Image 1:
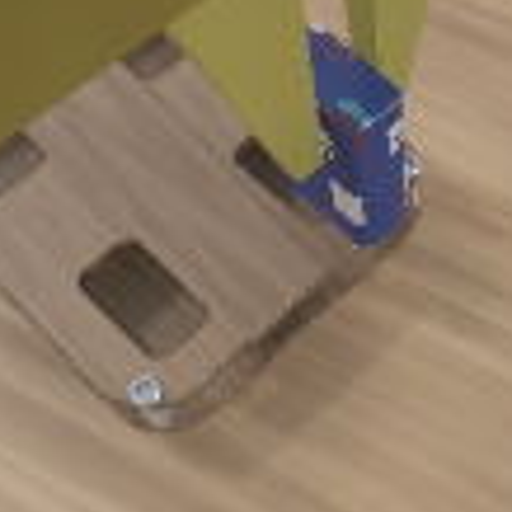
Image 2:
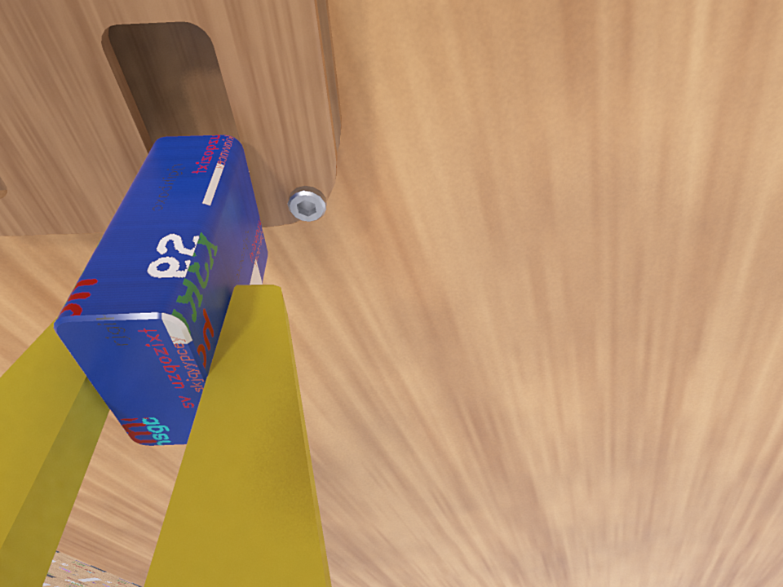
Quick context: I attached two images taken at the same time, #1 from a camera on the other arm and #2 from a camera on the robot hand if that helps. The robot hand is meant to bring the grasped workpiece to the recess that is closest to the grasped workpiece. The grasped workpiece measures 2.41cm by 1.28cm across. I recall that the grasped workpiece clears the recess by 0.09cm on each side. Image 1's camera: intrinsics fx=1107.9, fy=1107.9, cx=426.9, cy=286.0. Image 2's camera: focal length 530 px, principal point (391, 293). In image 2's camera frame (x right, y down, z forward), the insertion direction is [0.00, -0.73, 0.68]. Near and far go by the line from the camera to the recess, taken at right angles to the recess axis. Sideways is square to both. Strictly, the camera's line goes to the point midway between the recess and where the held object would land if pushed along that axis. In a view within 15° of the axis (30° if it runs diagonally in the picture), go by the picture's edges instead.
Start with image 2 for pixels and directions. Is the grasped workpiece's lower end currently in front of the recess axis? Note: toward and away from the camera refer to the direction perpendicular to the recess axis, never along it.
No

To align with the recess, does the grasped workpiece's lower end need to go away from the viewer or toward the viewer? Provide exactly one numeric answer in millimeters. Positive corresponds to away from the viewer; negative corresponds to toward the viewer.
-9.9

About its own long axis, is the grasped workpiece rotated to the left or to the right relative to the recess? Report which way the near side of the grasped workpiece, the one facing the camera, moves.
Right

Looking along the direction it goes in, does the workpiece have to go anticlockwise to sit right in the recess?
Yes

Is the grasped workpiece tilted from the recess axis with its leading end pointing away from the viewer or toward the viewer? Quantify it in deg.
Away, 3 degrees

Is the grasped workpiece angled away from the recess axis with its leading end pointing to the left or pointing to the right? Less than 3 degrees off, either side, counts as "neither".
neither

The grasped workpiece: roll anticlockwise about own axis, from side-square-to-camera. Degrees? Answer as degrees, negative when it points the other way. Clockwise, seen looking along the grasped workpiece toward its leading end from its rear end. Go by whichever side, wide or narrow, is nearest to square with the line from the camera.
+28
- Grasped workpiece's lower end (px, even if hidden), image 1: (347, 195)
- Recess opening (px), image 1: (296, 170)
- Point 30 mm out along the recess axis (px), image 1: (275, 76)
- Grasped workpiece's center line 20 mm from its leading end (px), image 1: (338, 131)
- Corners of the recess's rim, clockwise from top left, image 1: (226, 154), (279, 112), (367, 185), (314, 232)
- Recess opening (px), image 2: (183, 117)
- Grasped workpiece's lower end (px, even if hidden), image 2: (216, 204)
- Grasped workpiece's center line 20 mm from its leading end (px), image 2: (186, 294)
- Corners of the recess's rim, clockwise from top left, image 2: (92, 25), (206, 20), (254, 189), (165, 193)
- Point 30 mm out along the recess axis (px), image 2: (107, 262)
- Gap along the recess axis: 3.1 mm
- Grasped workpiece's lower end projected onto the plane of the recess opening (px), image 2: (220, 192)
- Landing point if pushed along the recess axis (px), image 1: (348, 204)

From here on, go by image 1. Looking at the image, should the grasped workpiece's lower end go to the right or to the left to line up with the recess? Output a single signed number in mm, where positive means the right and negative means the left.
-8.9
